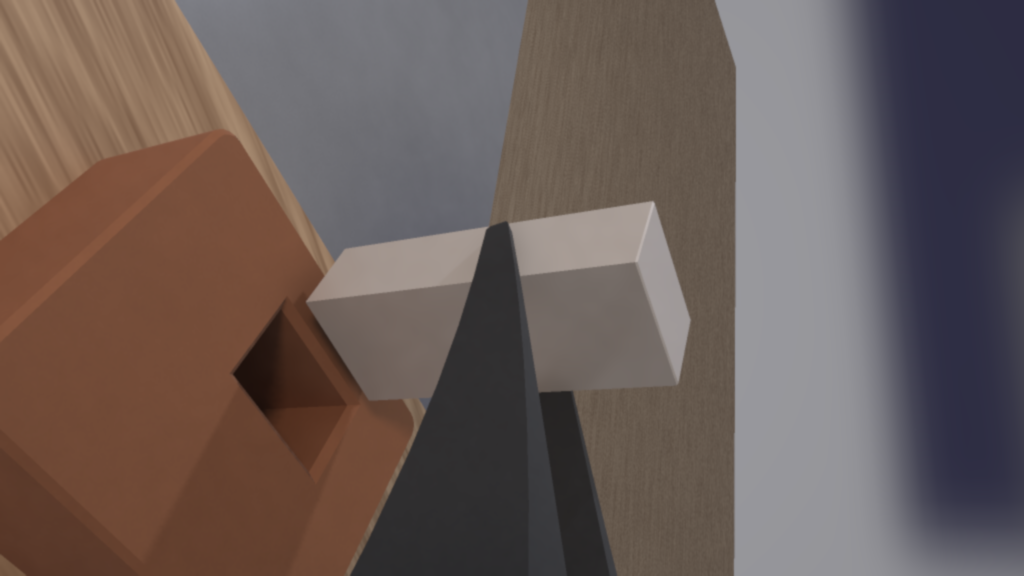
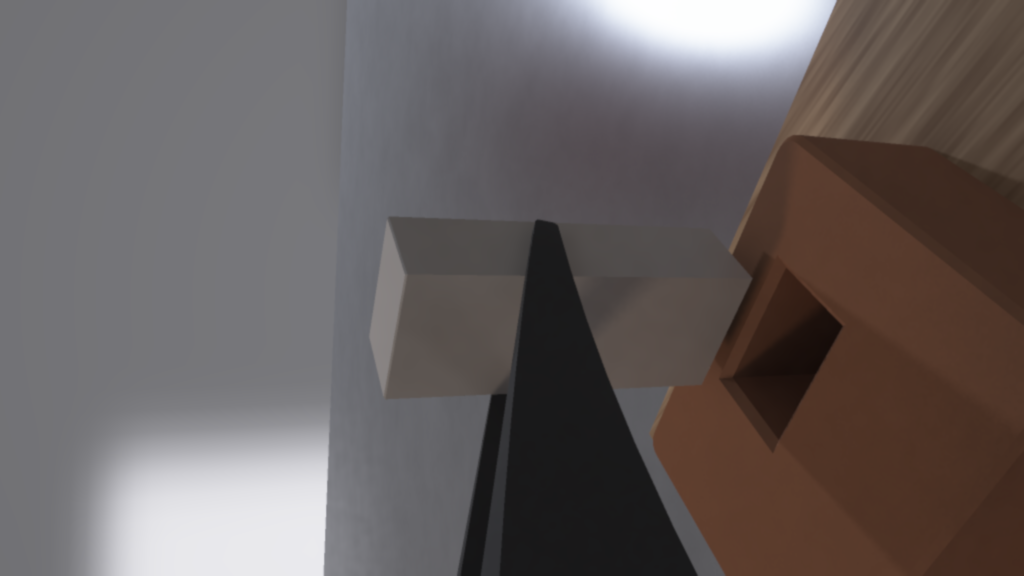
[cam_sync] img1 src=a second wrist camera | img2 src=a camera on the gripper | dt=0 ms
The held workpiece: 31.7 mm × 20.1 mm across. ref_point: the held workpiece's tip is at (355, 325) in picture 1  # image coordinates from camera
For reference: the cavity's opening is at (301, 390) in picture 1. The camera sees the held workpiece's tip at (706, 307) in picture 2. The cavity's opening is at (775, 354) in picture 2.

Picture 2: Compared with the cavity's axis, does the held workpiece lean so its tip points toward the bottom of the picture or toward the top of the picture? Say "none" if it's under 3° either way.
none

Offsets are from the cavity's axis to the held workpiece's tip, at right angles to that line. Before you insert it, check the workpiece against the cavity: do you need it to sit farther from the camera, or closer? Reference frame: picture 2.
Closer

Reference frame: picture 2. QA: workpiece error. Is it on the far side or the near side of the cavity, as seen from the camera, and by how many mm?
Far side, 16.5 mm
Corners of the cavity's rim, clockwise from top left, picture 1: (287, 308), (353, 405), (315, 472), (239, 373)
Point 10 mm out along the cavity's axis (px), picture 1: (336, 388)
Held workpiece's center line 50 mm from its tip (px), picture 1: (542, 306)
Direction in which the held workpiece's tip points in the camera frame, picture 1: [-0.89, 0.10, 0.44]
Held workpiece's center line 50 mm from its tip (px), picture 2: (511, 308)
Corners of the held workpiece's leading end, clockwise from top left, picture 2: (710, 228), (753, 278), (702, 384), (666, 331)
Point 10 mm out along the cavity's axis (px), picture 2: (737, 355)
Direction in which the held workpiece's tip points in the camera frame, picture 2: [0.93, 0.00, 0.36]
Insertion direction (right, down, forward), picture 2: [0.93, 0.00, 0.36]
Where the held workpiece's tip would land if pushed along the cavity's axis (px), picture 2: (728, 307)
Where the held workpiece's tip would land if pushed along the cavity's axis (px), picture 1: (335, 327)

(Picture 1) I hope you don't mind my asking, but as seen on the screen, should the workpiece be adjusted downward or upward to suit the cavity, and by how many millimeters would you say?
Downward, 14.4 mm

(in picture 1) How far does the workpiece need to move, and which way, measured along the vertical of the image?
14.4 mm toward the bottom
